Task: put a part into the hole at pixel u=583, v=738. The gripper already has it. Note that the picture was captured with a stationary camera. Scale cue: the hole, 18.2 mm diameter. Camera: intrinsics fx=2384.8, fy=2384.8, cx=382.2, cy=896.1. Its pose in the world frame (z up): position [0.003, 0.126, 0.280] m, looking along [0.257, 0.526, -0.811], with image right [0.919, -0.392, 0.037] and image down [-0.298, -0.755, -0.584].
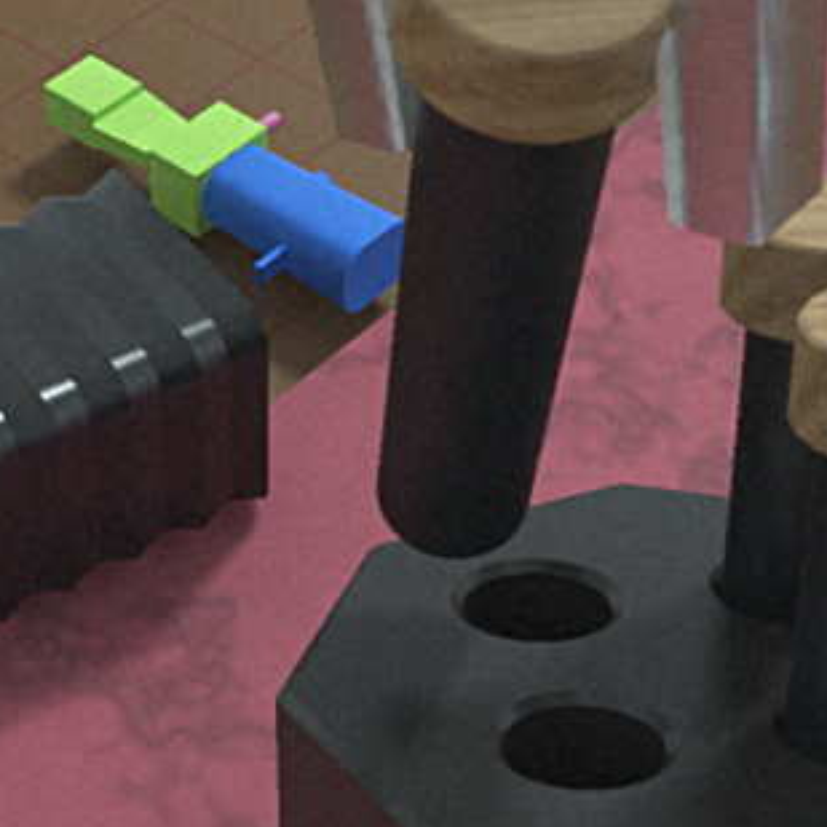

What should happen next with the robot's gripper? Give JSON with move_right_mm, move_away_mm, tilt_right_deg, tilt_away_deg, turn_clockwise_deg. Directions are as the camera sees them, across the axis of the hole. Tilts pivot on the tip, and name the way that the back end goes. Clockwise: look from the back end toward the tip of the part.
{"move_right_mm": 15.7, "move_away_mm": -30.4, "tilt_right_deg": -5, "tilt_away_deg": 34, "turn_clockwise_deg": 0}
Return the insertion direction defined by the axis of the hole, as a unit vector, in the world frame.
[-0.09, -0.31, -0.95]
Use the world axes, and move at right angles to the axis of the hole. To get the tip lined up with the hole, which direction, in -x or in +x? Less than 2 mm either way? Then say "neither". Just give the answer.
neither
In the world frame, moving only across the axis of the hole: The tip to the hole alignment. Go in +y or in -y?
-y
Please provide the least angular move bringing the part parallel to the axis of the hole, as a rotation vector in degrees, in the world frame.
[-33, 11, 0]
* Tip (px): (453, 490)
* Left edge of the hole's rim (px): (500, 735)
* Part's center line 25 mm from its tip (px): (473, 372)
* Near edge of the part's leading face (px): (444, 558)
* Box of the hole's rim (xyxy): [500, 695, 668, 784]
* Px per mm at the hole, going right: 9.3
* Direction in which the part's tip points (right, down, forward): [-0.06, 0.34, 0.94]
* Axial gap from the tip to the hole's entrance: 14 mm
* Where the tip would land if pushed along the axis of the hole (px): (450, 598)
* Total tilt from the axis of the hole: 34 degrees
